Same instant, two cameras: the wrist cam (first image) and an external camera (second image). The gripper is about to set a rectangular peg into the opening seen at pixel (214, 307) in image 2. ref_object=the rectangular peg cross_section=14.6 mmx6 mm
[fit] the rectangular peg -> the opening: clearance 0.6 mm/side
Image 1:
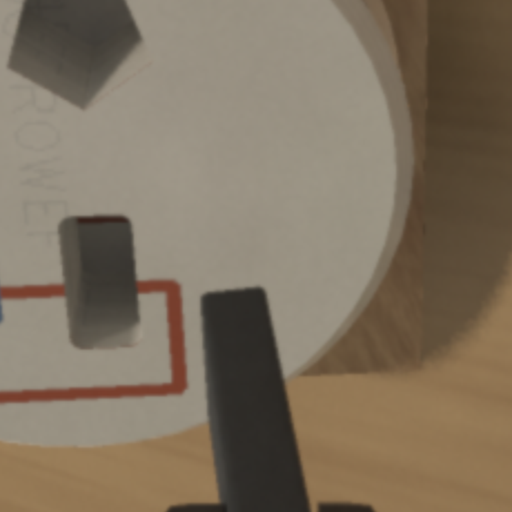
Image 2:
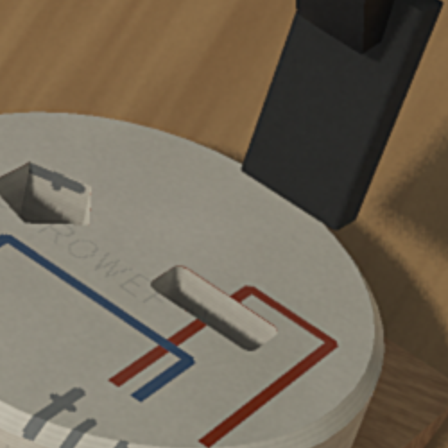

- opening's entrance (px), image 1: (100, 283)
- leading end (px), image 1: (236, 354)
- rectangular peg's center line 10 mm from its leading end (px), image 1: (248, 429)
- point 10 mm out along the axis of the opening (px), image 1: (91, 348)
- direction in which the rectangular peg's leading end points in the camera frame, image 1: [-0.16, -0.42, 0.89]
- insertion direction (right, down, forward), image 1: [-0.06, -0.43, 0.90]
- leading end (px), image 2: (298, 194)
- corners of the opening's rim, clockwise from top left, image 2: (145, 284), (179, 263), (282, 330), (250, 354)
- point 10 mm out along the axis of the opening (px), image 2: (234, 242)
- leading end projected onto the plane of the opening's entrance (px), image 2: (274, 268)
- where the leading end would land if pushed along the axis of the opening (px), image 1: (236, 279)
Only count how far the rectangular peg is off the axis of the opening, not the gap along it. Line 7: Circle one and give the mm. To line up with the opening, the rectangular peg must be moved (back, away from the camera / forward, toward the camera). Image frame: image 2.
Forward, toward the camera, 12.0 mm
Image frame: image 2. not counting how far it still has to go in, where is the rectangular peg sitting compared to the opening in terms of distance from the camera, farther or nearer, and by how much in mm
farther, 12.0 mm
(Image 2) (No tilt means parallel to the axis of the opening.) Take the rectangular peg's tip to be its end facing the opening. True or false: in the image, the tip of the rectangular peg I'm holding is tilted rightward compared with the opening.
False
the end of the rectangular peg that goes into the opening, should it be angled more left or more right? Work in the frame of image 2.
right
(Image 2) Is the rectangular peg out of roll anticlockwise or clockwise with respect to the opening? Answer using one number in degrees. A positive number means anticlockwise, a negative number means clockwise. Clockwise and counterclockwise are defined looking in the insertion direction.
0
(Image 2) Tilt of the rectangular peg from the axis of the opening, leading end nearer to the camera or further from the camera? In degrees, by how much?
5° nearer
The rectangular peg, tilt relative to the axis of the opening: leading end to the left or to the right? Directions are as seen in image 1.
left
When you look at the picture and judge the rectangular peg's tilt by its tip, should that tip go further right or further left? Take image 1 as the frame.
The tip should go further right.
